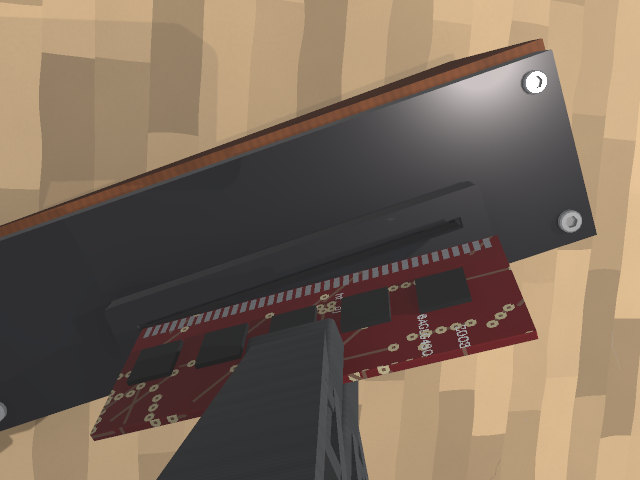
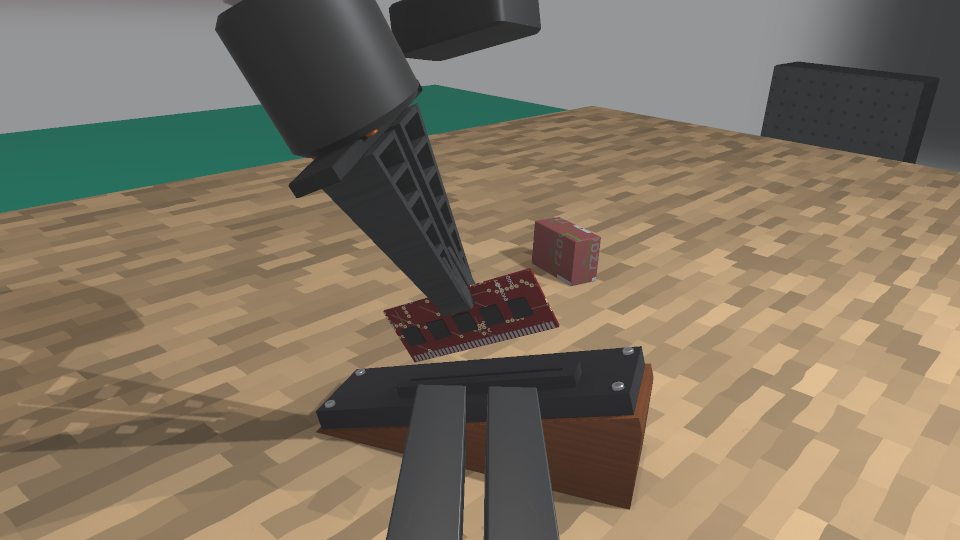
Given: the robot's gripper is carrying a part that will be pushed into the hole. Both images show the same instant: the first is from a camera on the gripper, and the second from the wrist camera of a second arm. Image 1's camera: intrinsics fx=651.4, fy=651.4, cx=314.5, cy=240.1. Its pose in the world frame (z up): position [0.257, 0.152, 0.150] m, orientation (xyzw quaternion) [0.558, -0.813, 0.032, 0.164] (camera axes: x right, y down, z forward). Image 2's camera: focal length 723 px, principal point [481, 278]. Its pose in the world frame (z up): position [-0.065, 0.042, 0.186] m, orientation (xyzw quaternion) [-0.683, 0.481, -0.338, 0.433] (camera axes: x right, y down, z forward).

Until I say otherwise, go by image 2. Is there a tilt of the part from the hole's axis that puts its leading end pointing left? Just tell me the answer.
no

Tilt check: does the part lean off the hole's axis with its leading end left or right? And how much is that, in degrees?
right, 13 degrees

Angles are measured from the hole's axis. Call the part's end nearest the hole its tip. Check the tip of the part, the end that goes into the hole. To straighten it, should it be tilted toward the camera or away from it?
Toward the camera

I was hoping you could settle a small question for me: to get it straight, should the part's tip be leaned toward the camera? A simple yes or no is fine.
Yes

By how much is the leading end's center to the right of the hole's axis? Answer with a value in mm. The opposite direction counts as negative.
3.4

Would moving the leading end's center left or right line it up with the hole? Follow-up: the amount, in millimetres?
left, 3.4 mm
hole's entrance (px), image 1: [298, 277]
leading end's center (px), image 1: [310, 287]
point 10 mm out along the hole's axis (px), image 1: [297, 290]
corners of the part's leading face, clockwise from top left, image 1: [149, 326], [488, 236], [490, 243], [152, 332]
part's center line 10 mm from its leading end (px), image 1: [307, 315]
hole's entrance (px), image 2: [484, 374]
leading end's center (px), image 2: [483, 344]
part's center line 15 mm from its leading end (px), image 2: [469, 319]
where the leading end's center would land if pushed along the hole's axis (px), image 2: [491, 372]
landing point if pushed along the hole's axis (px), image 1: [309, 267]
